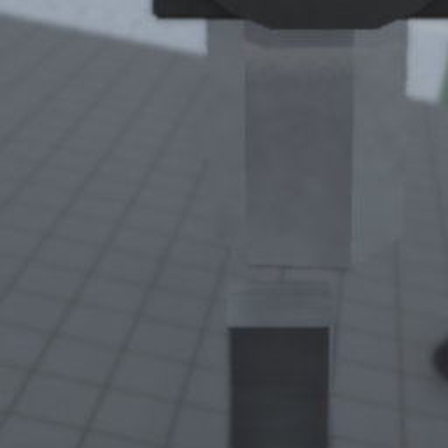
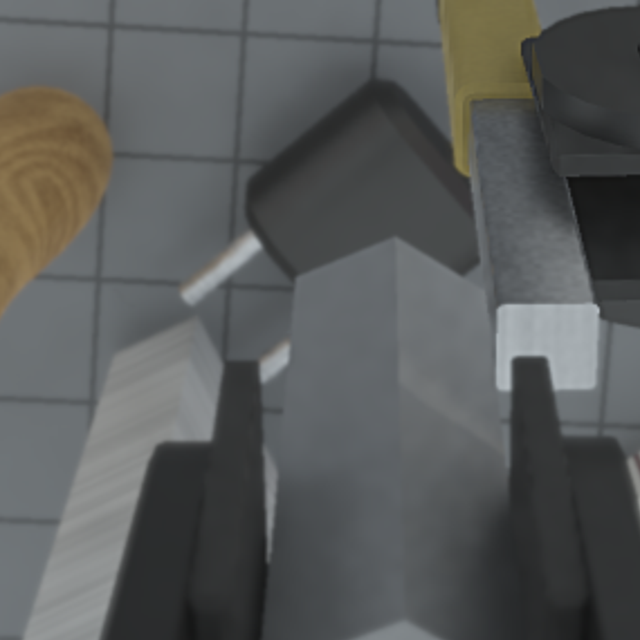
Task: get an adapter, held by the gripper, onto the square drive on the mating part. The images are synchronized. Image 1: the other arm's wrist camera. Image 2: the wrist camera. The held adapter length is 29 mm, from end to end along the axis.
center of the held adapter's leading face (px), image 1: [305, 236]
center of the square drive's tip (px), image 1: [279, 302]
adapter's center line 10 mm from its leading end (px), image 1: [305, 97]
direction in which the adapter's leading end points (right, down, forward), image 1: [0.00, 0.97, 0.23]
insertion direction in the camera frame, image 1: [0.00, 0.97, 0.23]
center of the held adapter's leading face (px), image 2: [385, 327]
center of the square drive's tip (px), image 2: [547, 347]
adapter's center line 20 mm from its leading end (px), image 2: [388, 581]
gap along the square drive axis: 0.2 mm
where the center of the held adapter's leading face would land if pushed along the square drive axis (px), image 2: [385, 326]
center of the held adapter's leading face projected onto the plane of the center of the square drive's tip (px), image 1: [305, 238]
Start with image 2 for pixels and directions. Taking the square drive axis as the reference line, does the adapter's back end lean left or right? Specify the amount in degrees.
0 degrees
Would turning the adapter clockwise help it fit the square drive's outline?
No.
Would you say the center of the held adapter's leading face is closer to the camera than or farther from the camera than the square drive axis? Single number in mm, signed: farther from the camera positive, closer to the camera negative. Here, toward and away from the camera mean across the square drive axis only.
-2.7
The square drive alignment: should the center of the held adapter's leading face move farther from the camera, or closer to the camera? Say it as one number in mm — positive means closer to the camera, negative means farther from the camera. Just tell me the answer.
-2.7
